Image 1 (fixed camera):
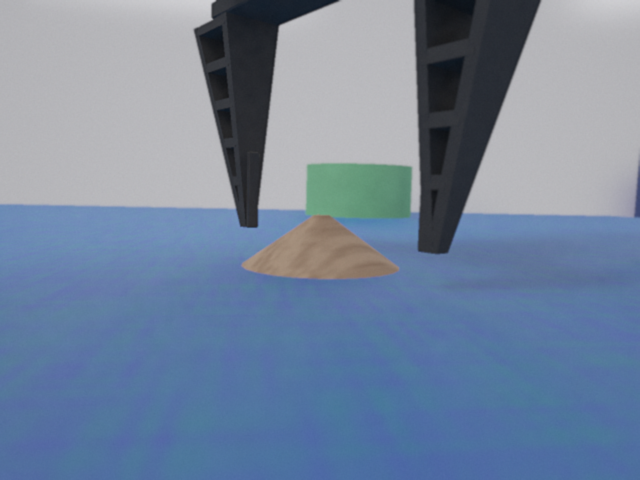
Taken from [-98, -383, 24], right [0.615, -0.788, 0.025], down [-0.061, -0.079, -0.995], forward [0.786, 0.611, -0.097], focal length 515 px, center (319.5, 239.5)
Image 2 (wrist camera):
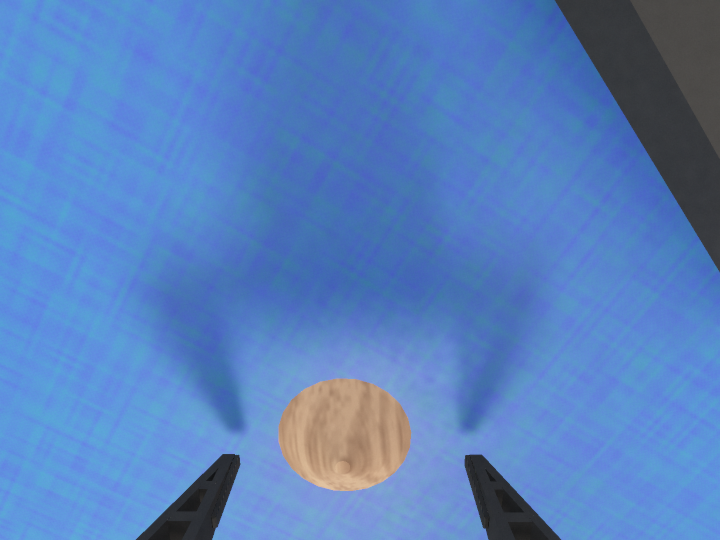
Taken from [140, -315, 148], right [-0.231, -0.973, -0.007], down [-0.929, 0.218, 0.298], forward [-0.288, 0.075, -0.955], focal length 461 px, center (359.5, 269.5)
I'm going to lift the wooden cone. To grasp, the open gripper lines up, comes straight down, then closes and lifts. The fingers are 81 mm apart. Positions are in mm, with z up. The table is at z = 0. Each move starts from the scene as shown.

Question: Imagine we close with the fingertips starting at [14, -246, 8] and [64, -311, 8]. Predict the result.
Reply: It slips out of the fingers as they lift.

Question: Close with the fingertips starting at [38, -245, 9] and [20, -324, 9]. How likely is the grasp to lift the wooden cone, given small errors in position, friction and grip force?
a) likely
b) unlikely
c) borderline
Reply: b
